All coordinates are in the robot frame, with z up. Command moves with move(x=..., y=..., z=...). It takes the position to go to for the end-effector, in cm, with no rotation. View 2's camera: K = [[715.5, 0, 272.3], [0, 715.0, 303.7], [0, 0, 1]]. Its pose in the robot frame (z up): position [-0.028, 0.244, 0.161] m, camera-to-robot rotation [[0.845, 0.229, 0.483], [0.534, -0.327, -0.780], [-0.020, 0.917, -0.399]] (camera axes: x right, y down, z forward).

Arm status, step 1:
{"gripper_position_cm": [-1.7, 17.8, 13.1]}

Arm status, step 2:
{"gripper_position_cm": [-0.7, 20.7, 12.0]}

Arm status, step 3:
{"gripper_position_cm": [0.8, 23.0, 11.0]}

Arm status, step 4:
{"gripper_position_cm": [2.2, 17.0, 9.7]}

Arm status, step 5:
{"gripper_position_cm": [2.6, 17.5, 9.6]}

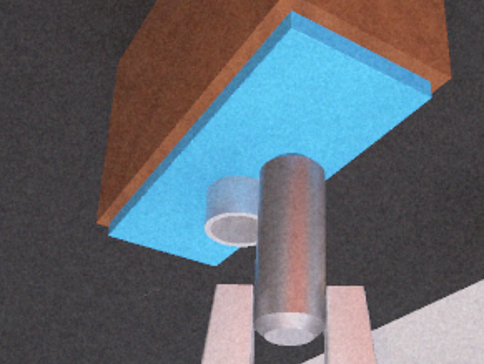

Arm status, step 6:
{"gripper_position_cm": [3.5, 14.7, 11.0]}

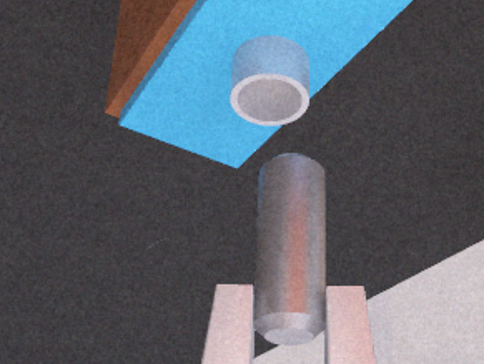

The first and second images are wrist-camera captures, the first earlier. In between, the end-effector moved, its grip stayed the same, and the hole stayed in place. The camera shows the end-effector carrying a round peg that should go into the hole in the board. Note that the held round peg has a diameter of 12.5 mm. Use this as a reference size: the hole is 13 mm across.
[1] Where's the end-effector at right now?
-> [3.5, 14.7, 11.0]
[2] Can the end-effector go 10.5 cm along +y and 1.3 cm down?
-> move(x=3.5, y=25.2, z=9.7)
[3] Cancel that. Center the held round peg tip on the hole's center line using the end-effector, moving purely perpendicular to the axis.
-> move(x=3.1, y=14.5, z=11.0)
